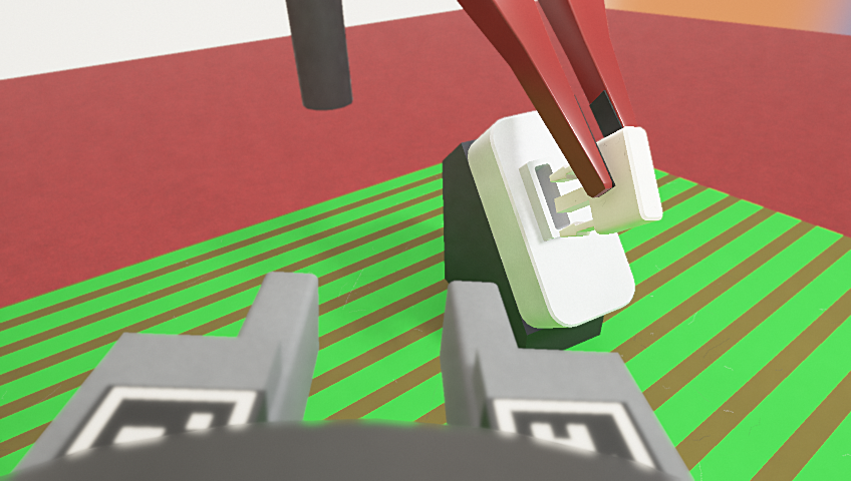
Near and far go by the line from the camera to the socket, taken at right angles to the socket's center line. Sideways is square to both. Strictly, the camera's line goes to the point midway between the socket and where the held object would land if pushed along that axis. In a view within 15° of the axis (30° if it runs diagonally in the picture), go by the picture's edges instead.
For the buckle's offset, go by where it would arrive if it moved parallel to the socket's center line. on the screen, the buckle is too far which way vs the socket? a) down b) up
a
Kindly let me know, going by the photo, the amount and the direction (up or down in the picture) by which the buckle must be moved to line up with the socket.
Up, 5.5 mm
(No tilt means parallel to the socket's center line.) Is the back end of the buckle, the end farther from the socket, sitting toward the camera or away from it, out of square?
Away from it
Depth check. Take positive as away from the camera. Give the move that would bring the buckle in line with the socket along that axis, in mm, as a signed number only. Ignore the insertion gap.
+9.5
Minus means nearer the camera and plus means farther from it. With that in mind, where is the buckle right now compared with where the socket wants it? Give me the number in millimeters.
-9.5 mm
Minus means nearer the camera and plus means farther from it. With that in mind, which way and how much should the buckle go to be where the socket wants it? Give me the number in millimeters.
+9.5 mm
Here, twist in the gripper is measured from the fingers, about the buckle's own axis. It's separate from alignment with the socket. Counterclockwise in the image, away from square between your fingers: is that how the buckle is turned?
No
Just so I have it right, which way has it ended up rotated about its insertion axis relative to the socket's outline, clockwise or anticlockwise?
Clockwise
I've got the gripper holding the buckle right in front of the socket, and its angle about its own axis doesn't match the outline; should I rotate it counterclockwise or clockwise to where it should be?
Rotate it 12° counterclockwise.
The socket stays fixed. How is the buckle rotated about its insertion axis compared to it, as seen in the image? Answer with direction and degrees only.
clockwise 12 degrees
